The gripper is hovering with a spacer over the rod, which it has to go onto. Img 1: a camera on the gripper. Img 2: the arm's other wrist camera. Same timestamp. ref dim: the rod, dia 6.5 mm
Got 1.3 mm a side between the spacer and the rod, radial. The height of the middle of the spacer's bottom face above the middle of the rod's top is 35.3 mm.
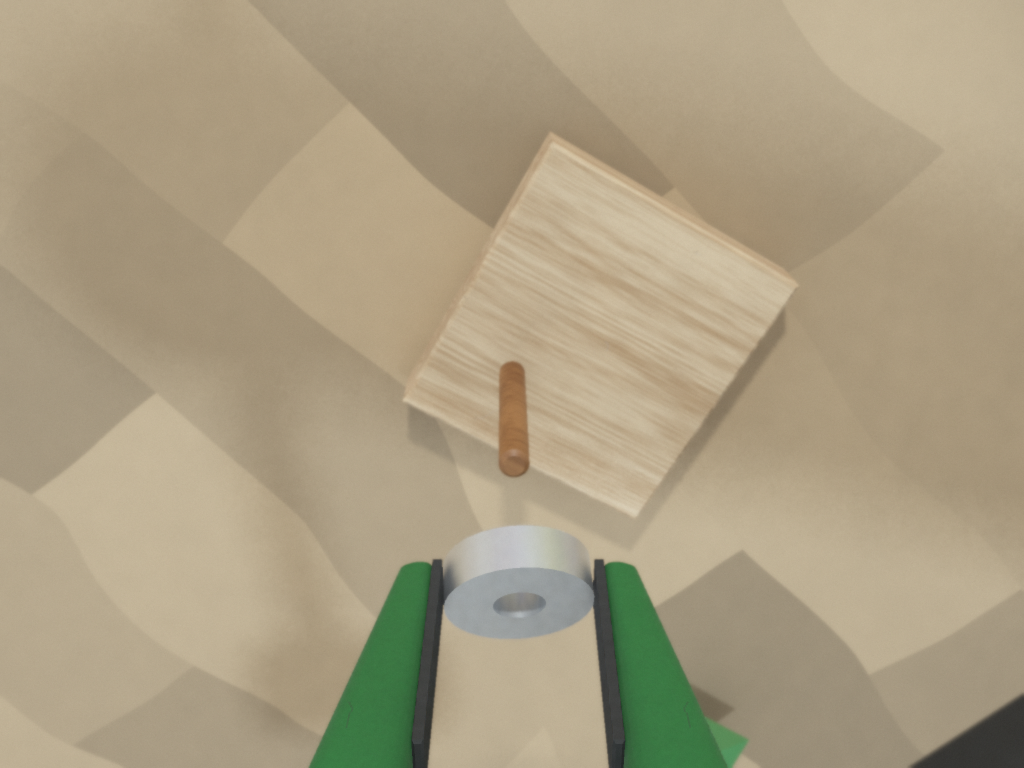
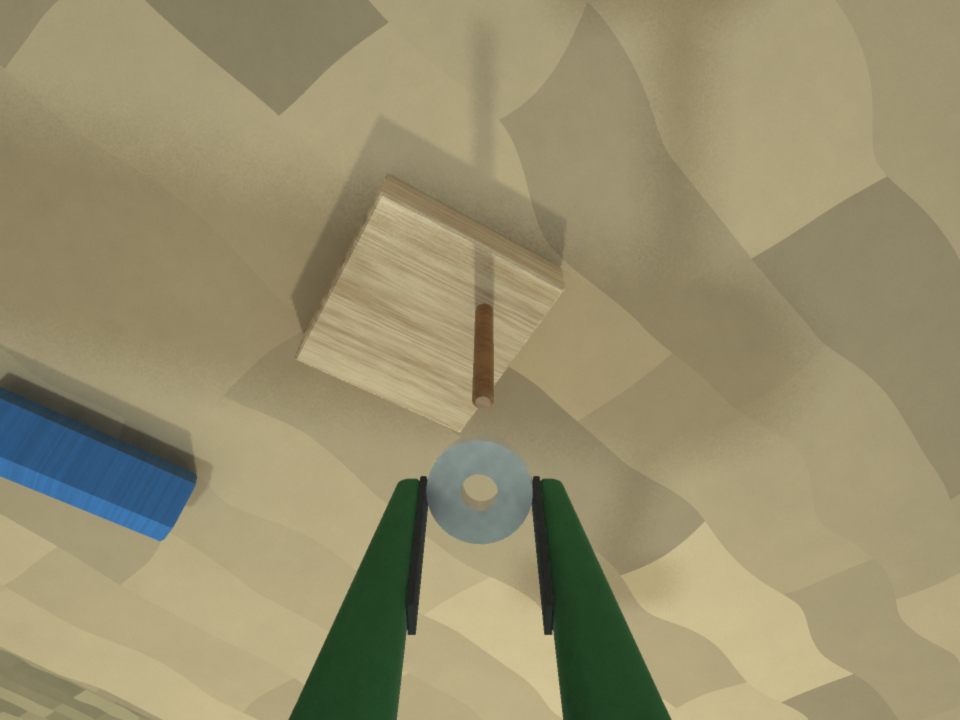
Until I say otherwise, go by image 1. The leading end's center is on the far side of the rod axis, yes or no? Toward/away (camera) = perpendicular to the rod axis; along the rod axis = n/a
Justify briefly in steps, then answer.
Image 1: leading end at (516, 563), rod at (514, 465)
Image 2: leading end at (481, 483), rod at (482, 402)
Let g be the gap along the axis, d the offset away from image 1's camera, and s the offset to the right in image 1
s ≈ 0.0 mm
In image 1 it looks 17.1 mm out along the axis: 0.45 g + 0.9 d = 17.1
In image 2 it looks 20.5 mm out along the axis: 0.61 g - 0.79 d + 0.02 s = 20.5
Solving: g = 35.3 mm, d = 1.3 mm
Final answer: Yes
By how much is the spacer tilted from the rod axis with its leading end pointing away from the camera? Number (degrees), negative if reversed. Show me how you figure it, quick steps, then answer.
If it were straight, the spacer would be seen about 32° from end-on
It's seen about 60° from end-on
Its back end leans 60 - 32 = 28° away from the camera, so its leading end points towards the camera
Final answer: -28
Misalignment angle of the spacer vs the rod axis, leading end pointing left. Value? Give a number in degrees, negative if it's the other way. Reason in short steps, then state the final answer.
Leading end at (516, 563)
10 mm back along its center line: (520, 614)
If it were straight, that would be at (516, 595)
The difference has a component of 2.9 px right
At about 5.94 px/mm, that's 2.9 / 5.94 = 0.5 mm
Its back end leans asin(0.5 / 10) = 3° that way, so its leading end points left
Final answer: 3
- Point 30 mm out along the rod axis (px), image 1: (515, 540)
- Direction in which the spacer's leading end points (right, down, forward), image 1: [-0.07, -0.77, 0.63]
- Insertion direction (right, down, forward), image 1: [-0.01, -0.38, 0.92]
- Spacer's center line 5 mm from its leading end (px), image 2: (480, 489)
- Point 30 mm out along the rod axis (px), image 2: (481, 473)
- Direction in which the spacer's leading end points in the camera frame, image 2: [0.07, -0.10, 0.99]
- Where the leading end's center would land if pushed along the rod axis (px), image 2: (482, 398)
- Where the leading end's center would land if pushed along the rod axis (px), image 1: (514, 472)
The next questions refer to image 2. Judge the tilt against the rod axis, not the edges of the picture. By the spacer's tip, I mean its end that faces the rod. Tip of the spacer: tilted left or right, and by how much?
Right by 4°
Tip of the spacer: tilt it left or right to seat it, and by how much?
Left by 4°
